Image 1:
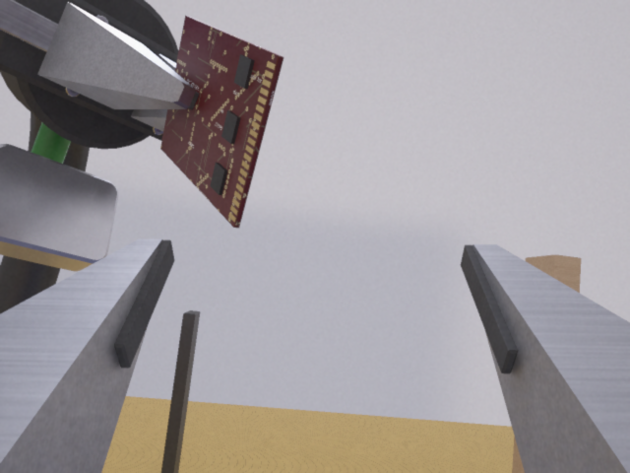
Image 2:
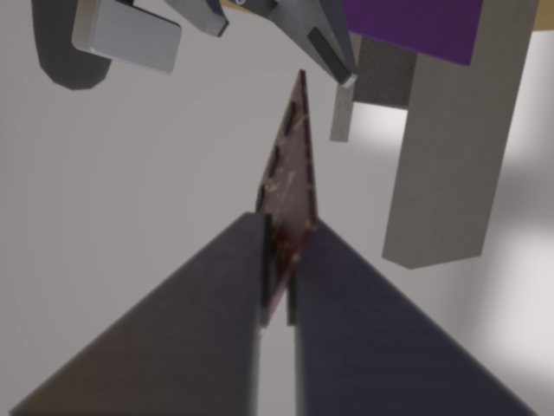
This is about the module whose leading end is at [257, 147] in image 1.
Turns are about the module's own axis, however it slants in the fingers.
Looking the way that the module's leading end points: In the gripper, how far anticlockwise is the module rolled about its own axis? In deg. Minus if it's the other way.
-16
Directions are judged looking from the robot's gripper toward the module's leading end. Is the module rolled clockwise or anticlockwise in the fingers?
Clockwise
